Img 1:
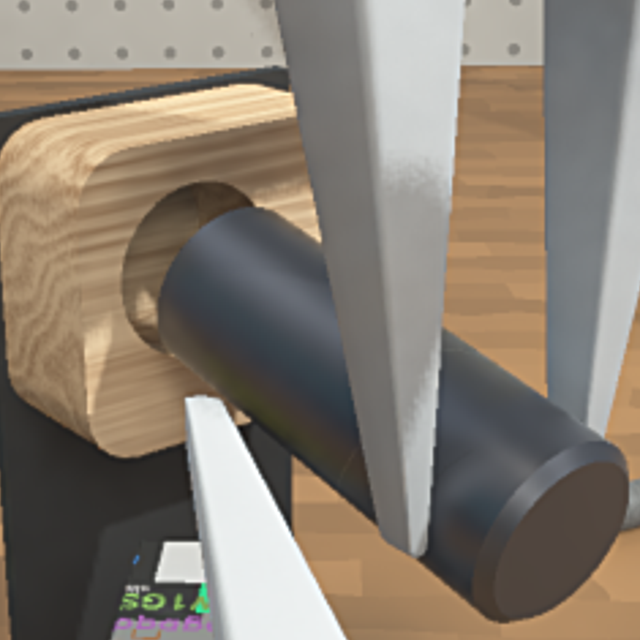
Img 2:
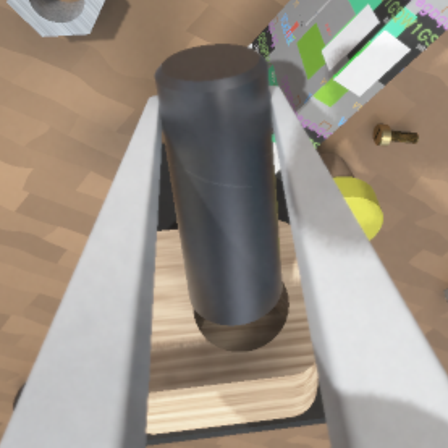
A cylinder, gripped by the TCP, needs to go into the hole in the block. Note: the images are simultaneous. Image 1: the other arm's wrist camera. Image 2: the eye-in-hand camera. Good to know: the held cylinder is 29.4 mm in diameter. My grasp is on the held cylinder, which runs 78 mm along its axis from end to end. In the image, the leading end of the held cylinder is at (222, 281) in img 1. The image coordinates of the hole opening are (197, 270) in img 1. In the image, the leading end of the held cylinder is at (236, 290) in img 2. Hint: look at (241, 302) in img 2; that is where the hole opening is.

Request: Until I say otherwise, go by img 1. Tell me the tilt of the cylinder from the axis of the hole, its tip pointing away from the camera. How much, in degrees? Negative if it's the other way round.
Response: -8
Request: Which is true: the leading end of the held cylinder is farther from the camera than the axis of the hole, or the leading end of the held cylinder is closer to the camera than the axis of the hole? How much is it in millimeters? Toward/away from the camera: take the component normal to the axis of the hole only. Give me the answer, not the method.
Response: 2 mm farther
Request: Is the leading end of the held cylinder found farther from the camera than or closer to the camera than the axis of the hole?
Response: farther
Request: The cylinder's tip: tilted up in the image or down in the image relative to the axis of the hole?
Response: up
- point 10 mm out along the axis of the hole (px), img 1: (232, 284)
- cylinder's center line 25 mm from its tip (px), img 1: (316, 353)
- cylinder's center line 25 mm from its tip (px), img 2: (229, 226)
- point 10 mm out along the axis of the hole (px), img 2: (239, 284)
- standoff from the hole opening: 5 mm
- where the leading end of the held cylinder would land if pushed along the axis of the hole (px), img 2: (237, 300)
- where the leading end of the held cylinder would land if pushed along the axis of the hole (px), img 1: (203, 273)
